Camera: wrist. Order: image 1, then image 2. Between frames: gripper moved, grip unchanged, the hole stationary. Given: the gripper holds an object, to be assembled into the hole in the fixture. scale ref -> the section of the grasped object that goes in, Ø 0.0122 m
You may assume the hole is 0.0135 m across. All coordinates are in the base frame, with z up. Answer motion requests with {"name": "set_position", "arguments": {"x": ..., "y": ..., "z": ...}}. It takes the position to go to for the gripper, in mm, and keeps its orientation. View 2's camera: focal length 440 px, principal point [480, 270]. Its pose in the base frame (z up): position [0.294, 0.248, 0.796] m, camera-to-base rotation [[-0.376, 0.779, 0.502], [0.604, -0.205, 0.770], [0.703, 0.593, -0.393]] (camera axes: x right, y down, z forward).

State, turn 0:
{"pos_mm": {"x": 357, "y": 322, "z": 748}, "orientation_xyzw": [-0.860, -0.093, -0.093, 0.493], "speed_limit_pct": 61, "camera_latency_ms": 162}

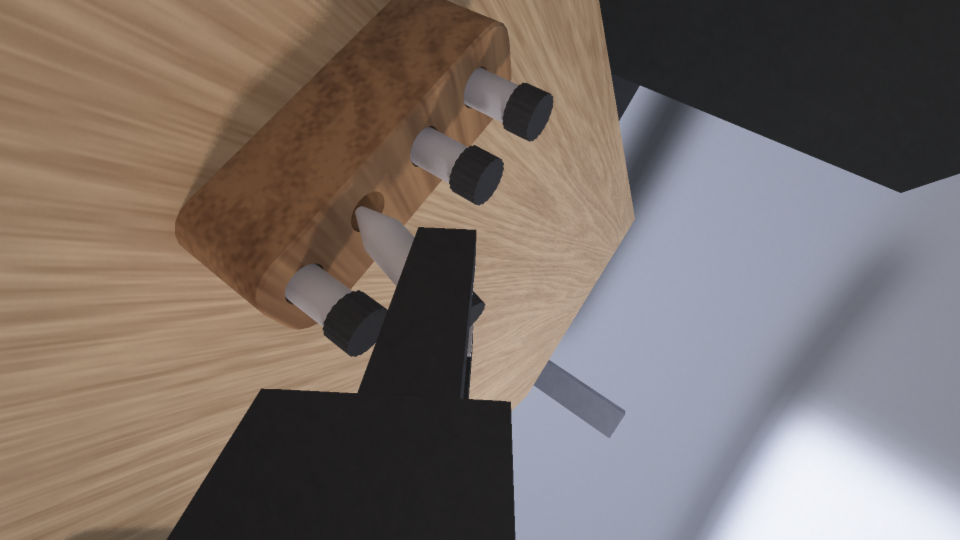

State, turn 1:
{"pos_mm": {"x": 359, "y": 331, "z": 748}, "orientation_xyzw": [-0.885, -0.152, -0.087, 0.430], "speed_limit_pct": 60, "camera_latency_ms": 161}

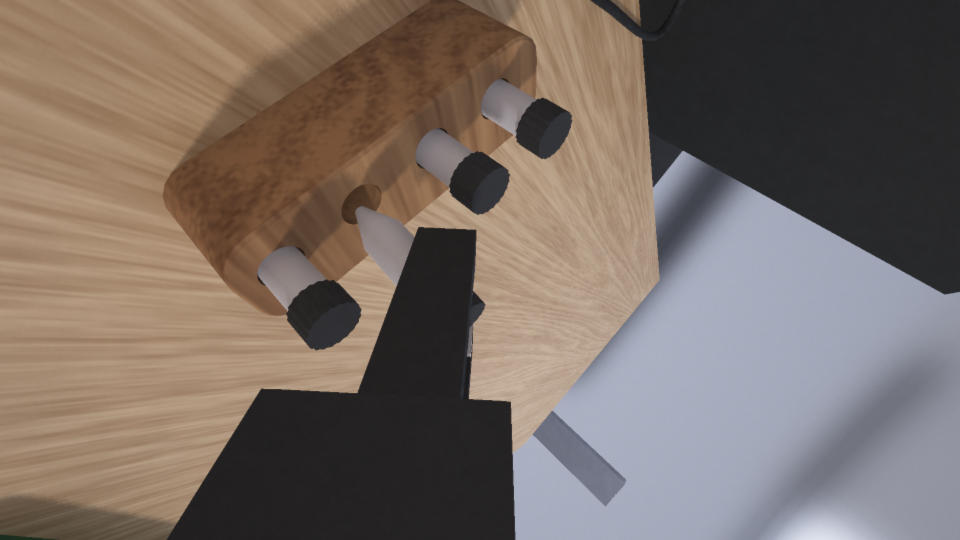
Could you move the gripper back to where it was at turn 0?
{"name": "set_position", "arguments": {"x": 357, "y": 322, "z": 748}}
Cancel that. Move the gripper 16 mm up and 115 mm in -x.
{"name": "set_position", "arguments": {"x": 244, "y": 331, "z": 764}}
